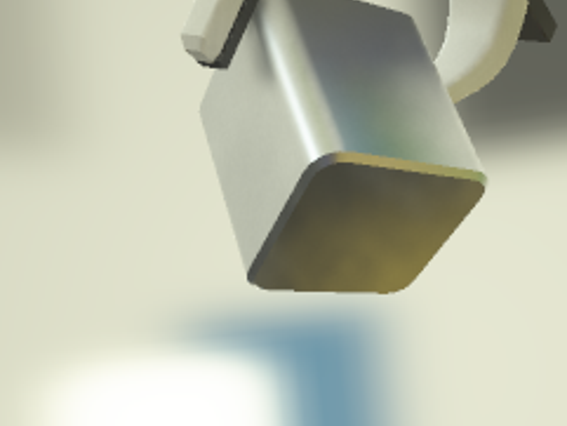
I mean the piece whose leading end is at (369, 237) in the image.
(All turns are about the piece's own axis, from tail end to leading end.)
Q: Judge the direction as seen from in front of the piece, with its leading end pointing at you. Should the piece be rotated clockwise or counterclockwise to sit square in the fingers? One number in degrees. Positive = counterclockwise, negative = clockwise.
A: -29
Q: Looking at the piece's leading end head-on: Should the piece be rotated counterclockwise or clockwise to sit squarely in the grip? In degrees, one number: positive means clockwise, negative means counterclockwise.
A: +29
